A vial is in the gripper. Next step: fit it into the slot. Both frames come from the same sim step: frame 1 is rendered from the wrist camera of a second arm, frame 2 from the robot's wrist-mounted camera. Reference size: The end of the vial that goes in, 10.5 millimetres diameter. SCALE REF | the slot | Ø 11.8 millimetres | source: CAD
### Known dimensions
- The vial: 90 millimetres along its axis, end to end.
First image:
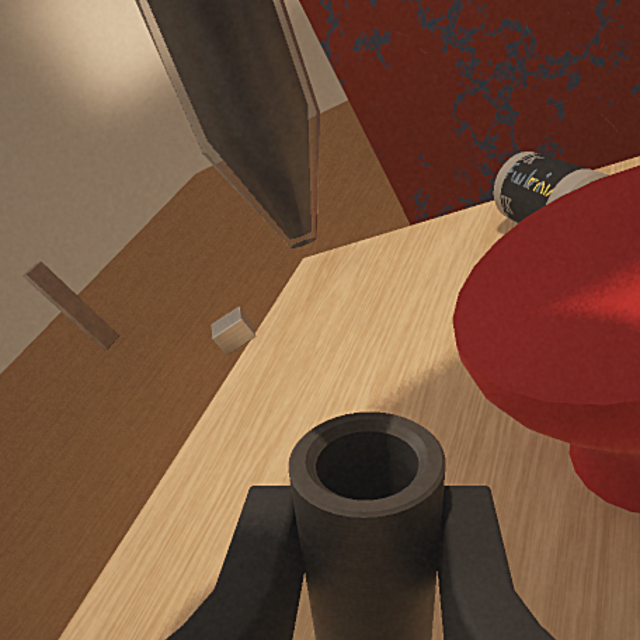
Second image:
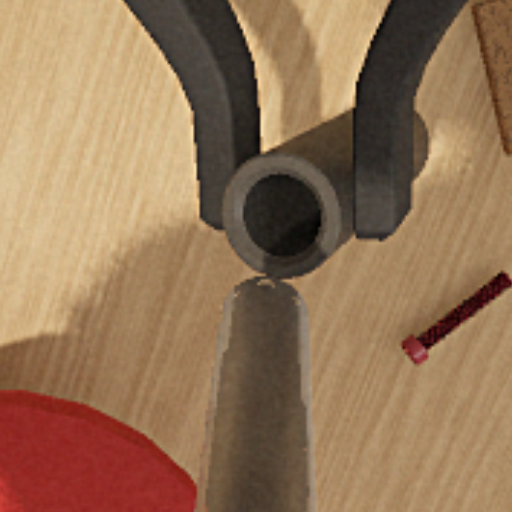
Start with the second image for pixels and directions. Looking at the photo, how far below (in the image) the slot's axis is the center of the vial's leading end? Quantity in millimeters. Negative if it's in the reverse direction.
3.8
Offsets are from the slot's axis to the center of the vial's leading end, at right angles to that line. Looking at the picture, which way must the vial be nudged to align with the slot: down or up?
Up
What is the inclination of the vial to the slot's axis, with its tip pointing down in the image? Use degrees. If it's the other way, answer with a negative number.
-6
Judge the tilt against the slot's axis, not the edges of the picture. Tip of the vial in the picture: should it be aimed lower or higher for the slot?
lower
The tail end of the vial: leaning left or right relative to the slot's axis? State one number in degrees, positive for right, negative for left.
17
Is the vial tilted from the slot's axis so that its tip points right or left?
left
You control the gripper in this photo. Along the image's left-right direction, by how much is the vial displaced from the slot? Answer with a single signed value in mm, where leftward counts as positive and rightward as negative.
-5.5 mm
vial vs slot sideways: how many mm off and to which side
5.5 mm, right
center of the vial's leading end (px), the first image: (303, 243)
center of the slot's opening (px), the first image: (367, 456)
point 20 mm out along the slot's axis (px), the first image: (360, 290)
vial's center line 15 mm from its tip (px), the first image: (232, 57)
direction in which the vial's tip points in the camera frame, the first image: [0.29, 0.82, 0.50]
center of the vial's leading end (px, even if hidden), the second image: (265, 289)
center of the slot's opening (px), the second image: (279, 217)
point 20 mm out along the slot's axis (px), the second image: (232, 250)
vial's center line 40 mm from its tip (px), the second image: (258, 445)
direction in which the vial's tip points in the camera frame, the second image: [0.00, -0.54, 0.84]
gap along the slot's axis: 23.0 mm
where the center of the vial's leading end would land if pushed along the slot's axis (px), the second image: (315, 247)
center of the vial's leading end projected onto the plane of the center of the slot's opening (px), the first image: (323, 434)
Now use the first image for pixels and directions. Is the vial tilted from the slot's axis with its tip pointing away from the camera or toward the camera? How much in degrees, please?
toward, 8 deg
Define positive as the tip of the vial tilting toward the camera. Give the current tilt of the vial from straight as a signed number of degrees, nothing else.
8
